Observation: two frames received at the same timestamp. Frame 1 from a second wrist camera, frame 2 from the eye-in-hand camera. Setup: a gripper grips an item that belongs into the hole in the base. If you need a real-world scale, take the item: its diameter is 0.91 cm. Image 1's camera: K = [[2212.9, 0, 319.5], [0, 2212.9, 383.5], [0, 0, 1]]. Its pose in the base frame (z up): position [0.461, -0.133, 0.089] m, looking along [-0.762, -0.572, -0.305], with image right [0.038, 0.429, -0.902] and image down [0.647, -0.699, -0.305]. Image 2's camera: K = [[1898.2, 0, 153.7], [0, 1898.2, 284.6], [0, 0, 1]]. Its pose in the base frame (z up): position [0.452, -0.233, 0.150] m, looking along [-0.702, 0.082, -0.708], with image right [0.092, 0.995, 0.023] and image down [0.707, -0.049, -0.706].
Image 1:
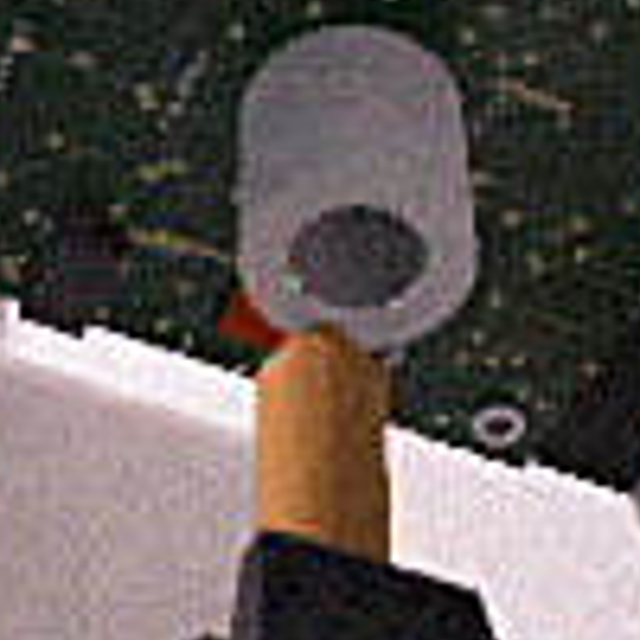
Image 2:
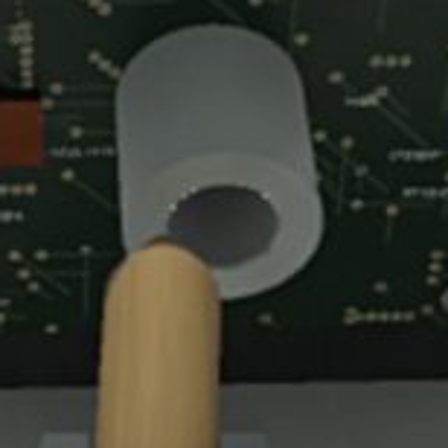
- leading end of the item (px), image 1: (322, 330)
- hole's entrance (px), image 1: (358, 261)
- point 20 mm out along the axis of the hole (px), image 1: (368, 464)
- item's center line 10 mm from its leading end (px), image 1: (320, 436)
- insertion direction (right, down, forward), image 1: [-0.02, -0.68, 0.74]
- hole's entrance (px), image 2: (222, 228)
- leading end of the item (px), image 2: (164, 244)
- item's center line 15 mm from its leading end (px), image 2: (159, 381)
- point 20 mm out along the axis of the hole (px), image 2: (242, 410)
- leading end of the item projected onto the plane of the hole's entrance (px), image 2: (162, 225)
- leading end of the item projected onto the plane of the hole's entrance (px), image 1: (321, 309)
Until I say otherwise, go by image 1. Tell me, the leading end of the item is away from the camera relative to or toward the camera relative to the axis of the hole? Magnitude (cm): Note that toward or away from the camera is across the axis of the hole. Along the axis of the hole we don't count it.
away, 0.42 cm
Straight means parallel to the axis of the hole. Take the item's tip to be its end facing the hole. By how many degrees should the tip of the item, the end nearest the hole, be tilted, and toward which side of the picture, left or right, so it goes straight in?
2° to the left
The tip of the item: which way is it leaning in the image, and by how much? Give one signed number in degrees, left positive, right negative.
-2°
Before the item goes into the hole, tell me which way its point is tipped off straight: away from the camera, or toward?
Toward
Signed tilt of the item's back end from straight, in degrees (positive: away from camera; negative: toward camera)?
+4°
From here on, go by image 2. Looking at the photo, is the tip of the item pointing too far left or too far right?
It's pointing too far right.
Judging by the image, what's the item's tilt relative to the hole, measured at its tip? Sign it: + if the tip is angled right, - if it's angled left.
4°
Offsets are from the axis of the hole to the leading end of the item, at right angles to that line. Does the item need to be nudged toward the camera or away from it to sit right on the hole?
Away from it
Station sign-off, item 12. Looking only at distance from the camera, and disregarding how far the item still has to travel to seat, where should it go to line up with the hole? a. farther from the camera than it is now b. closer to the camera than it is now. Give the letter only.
a
